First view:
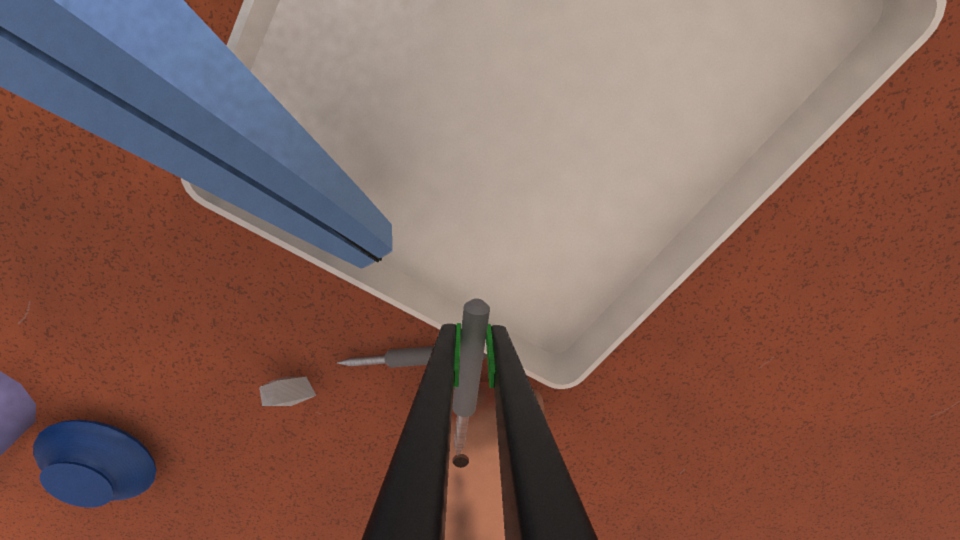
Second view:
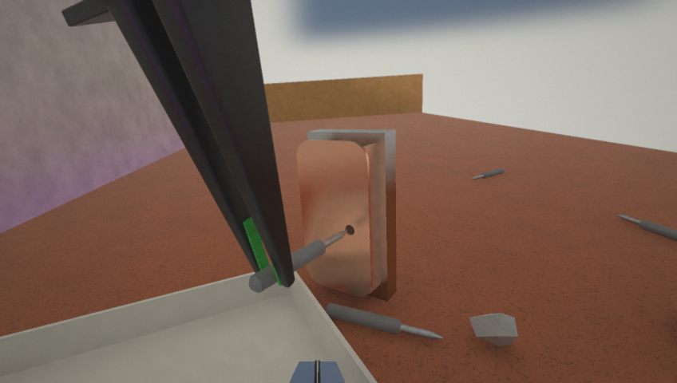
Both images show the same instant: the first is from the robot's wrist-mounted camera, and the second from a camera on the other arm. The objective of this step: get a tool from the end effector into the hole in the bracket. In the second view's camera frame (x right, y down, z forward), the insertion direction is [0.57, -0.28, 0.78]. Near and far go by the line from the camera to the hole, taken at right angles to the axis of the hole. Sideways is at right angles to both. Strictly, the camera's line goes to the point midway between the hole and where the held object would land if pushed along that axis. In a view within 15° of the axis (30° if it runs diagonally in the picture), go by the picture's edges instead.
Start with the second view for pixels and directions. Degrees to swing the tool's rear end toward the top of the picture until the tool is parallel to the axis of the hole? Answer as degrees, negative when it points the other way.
-2
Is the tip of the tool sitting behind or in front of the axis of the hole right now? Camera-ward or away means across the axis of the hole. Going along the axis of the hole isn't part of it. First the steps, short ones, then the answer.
The second view: tip at (347, 230), hole at (349, 230)
The first view: tip at (457, 455), hole at (460, 460)
Let g be the gap along the axis, d the offset away from the second view's camera, and s the offset downward in the second view
s ≈ -0.4 mm
In the second view it looks 1.5 mm out along the axis: 0.63 g + 0.78 d = 1.5
In the first view it looks -1.2 mm across the axis (right is positive): 0.79 d - 0.61 s = -1.2
Solving: g = 4.6 mm, d = -1.8 mm
Answer: in front
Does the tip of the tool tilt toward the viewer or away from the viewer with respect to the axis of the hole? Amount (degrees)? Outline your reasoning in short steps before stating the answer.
If it were straight, the tool would be seen about 39° from end-on
It's seen about 43° from end-on
Its rear end leans 43 - 39 = 4° away from the viewer, so its tip points toward the viewer
Answer: toward, 4°
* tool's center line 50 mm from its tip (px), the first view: (470, 356)
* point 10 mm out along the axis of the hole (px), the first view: (461, 443)
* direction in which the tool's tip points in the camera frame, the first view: [-0.11, 0.87, 0.49]
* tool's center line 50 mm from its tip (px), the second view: (287, 265)
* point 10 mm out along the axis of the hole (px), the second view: (340, 236)
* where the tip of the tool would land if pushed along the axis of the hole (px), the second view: (351, 228)
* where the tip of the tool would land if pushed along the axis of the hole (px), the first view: (457, 463)
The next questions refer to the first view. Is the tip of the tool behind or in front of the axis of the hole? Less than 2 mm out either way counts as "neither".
neither
